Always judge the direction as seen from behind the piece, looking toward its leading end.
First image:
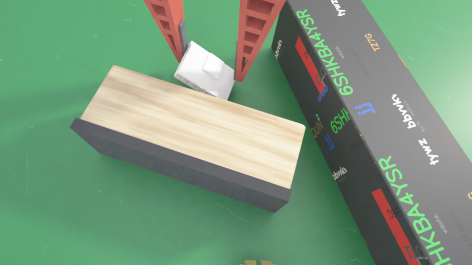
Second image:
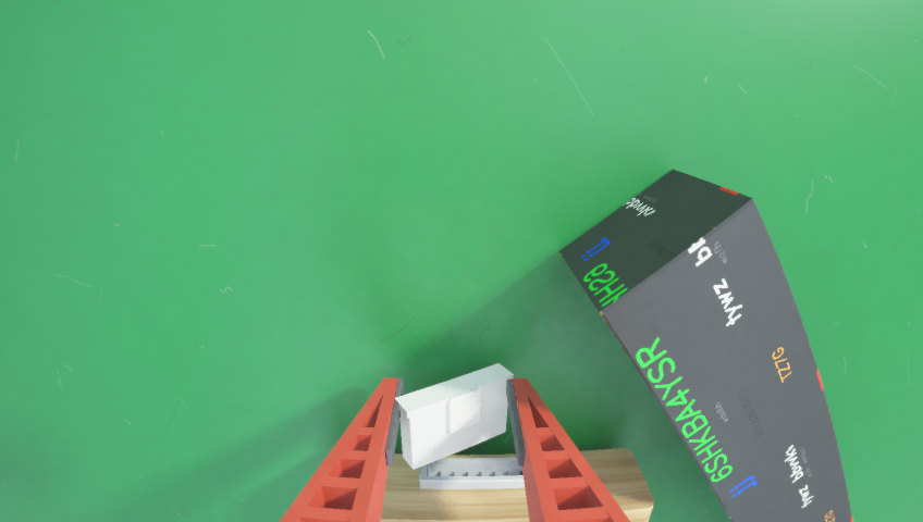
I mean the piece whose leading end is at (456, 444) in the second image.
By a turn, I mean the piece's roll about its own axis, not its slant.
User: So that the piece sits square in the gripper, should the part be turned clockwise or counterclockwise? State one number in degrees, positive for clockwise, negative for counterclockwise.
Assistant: 32
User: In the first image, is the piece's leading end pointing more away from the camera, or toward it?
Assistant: toward
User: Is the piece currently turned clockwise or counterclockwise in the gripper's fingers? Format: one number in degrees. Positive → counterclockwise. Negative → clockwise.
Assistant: 32
